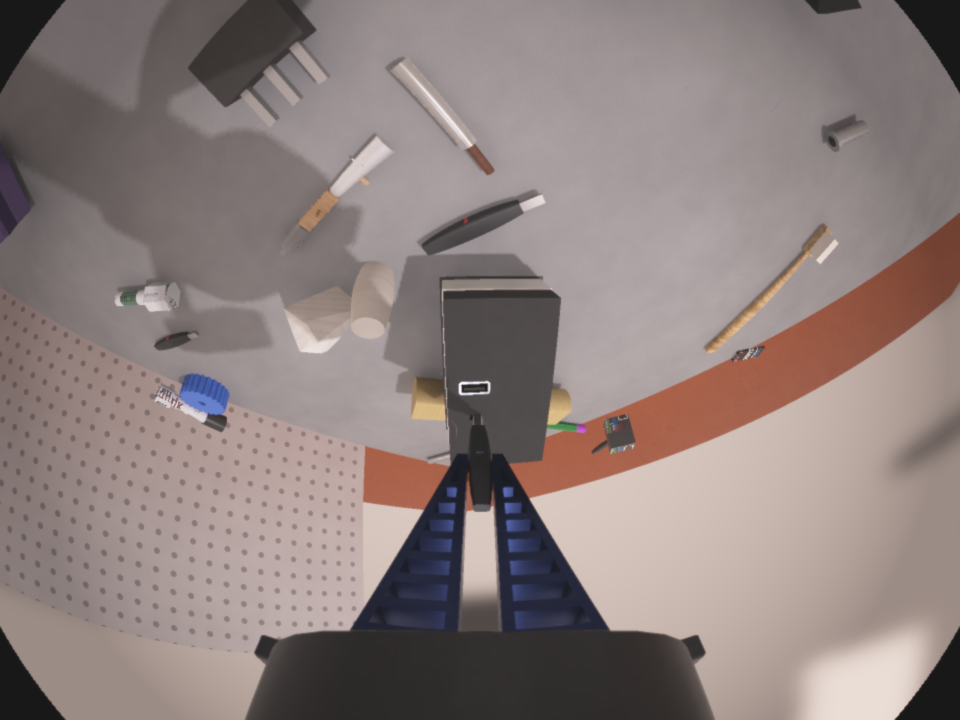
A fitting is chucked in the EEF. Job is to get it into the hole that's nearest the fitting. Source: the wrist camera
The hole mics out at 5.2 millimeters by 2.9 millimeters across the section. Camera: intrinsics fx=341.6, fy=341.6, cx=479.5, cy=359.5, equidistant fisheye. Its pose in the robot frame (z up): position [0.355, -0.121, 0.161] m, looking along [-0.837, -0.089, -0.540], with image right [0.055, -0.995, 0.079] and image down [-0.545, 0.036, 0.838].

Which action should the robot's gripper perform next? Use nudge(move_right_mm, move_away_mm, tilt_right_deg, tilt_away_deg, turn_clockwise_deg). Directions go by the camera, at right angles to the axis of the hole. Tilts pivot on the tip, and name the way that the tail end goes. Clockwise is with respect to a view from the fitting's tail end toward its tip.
nudge(-1.4, 0.9, 4, 0, 0)
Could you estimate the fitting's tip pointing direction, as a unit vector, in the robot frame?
[-0.52, -0.06, -0.85]
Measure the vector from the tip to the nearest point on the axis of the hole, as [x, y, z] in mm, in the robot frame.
[-0.9, 1.3, 0.6]
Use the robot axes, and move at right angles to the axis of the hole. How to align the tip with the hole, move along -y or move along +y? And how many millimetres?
+y, 1.3 mm
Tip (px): (477, 415)
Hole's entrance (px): (474, 417)
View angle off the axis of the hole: 35°
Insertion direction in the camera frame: [-0.10, -0.43, 0.90]
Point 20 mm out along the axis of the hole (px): (478, 444)
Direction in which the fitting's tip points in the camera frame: [-0.03, -0.43, 0.90]
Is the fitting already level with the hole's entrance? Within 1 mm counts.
Yes
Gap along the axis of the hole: 0.3 mm
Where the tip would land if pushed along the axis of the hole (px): (477, 415)
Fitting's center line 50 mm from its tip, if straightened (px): (490, 494)
